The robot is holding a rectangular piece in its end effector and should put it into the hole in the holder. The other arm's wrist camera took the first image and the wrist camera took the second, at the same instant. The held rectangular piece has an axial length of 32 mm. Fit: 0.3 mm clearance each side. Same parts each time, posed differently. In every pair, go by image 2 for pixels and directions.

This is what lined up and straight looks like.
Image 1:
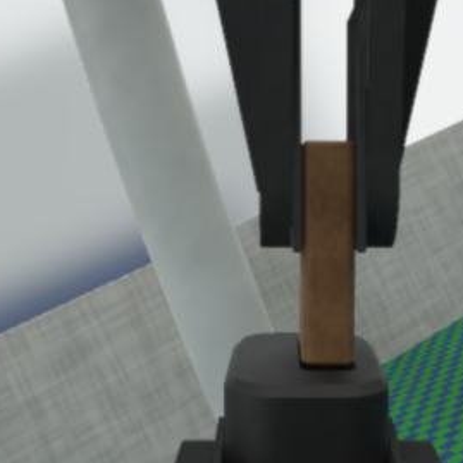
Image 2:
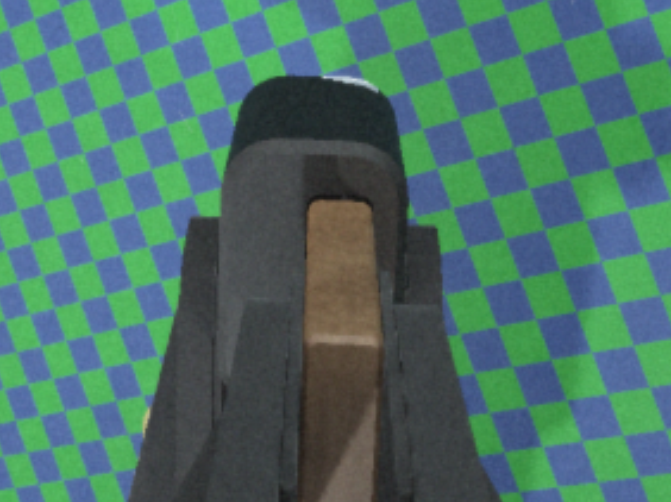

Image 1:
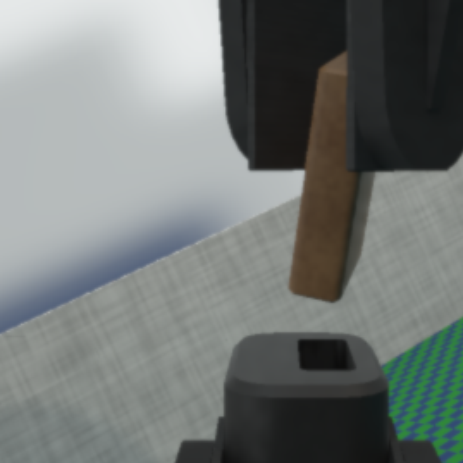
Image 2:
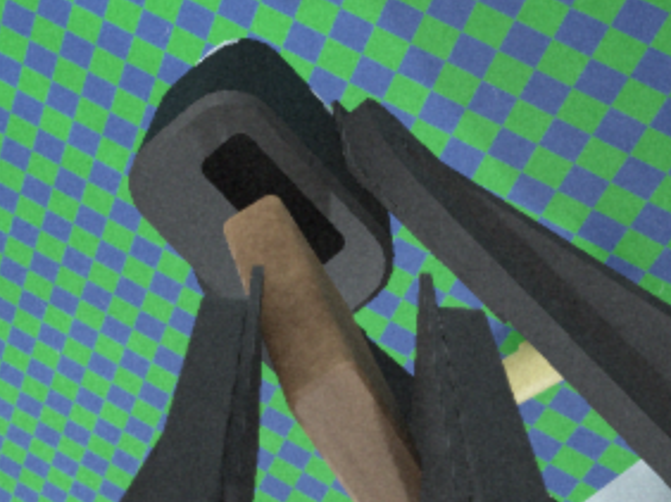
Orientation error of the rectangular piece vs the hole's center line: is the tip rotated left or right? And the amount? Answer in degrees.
17° left
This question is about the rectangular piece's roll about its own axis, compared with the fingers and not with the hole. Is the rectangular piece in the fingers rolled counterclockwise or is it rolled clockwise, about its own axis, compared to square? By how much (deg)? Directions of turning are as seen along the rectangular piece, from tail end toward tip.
30° counterclockwise
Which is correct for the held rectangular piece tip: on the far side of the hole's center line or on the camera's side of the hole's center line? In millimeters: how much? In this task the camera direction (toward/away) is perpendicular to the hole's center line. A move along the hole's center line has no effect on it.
2.1 mm to the far side
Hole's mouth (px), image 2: [273, 205]
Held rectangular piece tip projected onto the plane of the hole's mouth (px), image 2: [289, 222]

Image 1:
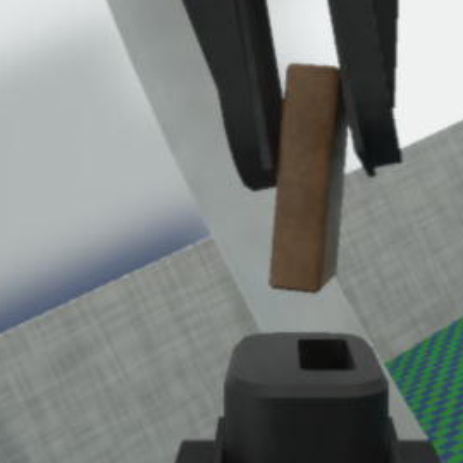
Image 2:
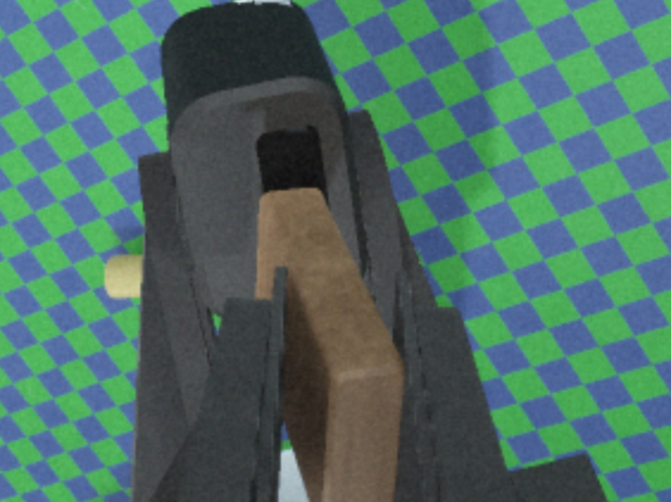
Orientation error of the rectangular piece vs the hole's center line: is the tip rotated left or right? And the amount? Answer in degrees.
5° left
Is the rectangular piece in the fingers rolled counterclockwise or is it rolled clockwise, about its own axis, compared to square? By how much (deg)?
1° clockwise
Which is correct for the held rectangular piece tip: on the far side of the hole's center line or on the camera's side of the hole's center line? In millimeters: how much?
0.5 mm to the far side
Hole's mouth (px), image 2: [296, 199]
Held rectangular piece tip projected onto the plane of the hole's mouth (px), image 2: [273, 209]

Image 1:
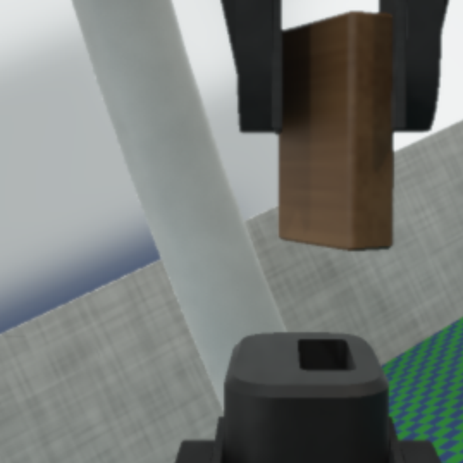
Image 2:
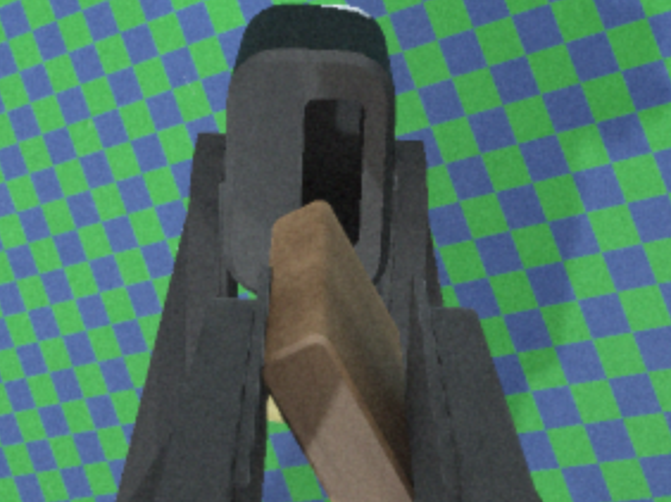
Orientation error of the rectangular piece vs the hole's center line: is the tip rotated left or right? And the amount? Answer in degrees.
0°
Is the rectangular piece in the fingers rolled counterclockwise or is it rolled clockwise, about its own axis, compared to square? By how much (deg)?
30° counterclockwise
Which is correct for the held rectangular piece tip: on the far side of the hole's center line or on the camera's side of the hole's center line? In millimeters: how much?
6.4 mm to the far side
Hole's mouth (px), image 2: [332, 174]
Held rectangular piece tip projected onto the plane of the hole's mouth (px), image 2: [335, 219]

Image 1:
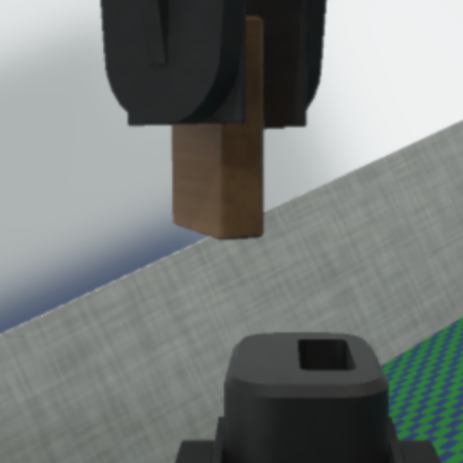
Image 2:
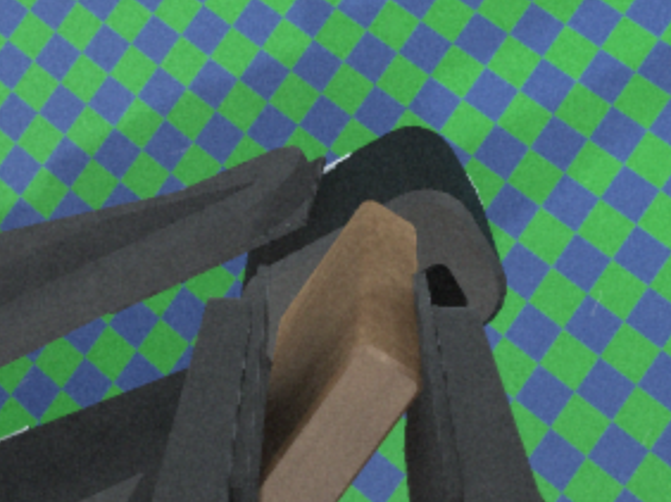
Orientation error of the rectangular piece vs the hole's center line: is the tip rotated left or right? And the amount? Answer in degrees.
3° right
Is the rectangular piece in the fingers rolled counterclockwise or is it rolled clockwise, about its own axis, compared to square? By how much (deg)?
30° clockwise
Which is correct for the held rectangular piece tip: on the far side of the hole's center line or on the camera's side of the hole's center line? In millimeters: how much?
16.1 mm to the camera's side
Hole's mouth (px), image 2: [391, 318]
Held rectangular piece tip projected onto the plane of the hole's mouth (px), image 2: [344, 212]

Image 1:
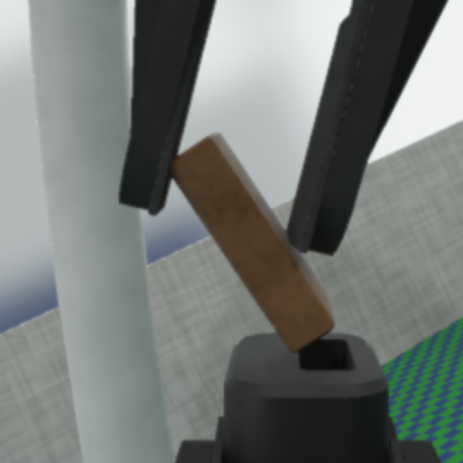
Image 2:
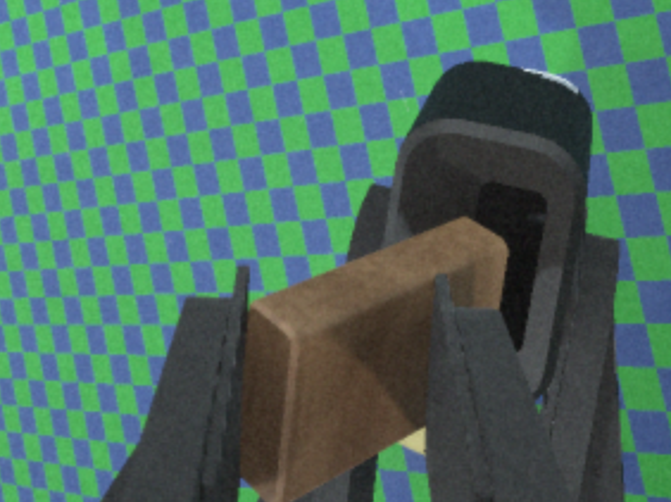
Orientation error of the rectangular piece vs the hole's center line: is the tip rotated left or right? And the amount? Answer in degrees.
33° right
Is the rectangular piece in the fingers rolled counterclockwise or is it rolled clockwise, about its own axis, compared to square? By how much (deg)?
6° clockwise
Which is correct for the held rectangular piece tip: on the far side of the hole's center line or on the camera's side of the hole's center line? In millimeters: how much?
2.8 mm to the far side
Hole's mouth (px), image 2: [501, 269]
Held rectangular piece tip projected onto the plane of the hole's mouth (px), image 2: [480, 284]
